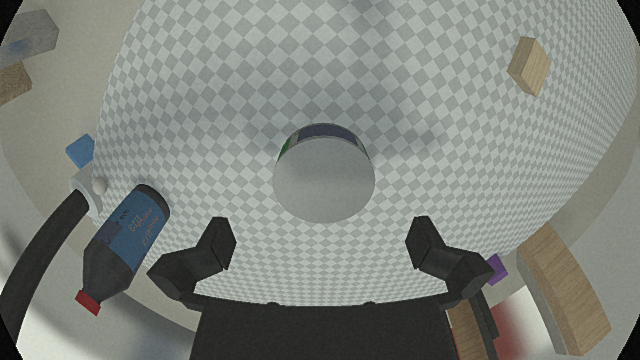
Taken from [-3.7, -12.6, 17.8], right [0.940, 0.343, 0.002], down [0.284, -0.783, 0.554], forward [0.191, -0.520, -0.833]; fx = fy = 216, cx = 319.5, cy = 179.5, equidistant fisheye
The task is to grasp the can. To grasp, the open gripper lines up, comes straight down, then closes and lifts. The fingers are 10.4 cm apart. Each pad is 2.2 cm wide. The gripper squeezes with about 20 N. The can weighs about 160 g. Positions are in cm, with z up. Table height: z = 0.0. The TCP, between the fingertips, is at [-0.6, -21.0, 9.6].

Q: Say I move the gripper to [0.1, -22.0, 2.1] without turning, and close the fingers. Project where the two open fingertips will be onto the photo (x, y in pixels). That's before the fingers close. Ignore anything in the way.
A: [265, 177] and [382, 177]

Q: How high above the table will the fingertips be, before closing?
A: 2.1 cm

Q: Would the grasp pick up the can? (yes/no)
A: yes

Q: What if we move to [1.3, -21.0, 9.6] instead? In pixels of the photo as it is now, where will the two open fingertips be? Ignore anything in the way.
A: [262, 239] and [430, 234]

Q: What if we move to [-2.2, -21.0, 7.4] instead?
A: [221, 198] and [379, 199]
